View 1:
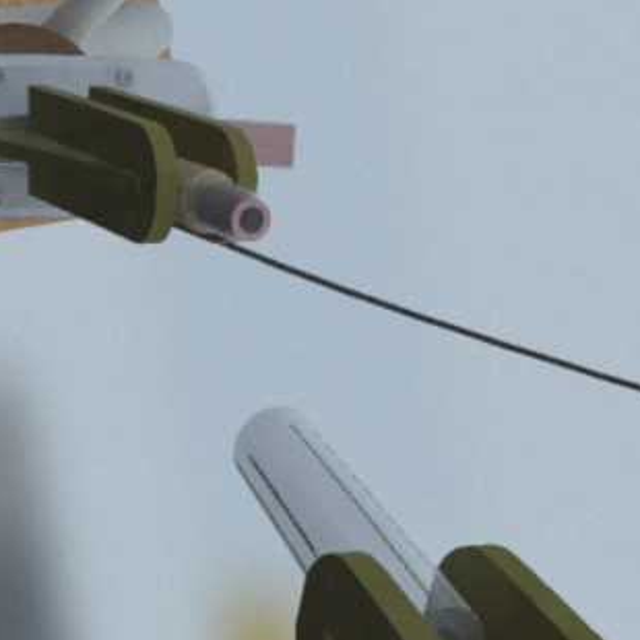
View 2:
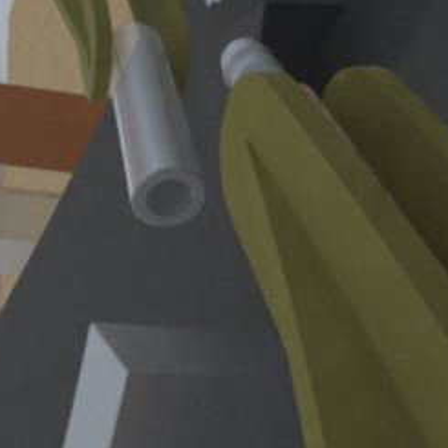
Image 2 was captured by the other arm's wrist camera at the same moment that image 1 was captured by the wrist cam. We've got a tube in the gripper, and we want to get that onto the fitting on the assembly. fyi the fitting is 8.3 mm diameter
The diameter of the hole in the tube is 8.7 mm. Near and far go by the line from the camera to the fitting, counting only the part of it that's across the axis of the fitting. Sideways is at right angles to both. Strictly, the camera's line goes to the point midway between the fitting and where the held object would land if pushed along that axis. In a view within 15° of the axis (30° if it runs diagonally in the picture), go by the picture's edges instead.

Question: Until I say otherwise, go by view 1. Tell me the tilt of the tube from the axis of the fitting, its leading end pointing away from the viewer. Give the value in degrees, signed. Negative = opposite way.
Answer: +6.4
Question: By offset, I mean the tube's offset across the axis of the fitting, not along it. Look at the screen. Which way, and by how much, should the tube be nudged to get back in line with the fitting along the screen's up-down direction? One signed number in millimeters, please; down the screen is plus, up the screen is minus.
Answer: -26.4 mm
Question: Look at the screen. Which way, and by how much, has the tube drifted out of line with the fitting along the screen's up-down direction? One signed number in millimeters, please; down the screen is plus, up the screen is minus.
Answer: +26.4 mm
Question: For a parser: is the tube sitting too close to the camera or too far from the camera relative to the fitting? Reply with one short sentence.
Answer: It is too far from the camera.
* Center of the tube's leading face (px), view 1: (274, 446)
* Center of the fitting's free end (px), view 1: (251, 220)
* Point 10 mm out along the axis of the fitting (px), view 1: (283, 234)
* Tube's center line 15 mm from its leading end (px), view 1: (308, 491)
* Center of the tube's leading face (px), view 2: (169, 198)
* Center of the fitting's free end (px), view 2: (241, 56)
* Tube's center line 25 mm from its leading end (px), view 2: (150, 119)
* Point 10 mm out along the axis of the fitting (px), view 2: (218, 25)
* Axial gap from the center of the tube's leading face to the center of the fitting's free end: 7.8 mm
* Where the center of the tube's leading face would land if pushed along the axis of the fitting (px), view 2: (181, 227)
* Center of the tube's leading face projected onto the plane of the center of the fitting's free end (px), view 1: (253, 426)
